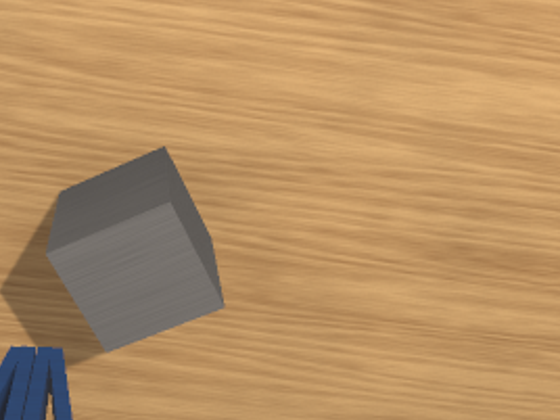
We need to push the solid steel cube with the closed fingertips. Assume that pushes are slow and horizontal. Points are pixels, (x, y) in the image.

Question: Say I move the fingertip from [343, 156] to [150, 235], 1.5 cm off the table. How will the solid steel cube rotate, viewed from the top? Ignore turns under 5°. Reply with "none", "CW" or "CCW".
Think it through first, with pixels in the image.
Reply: In the image, it goes mostly left.
The center of mass is at [136, 245]. Projected to the push's height, it's at [136, 240].
The push's line passes through the center of mass.
Pushing left, through the center of mass, slides it with almost no turn.
Answer: none
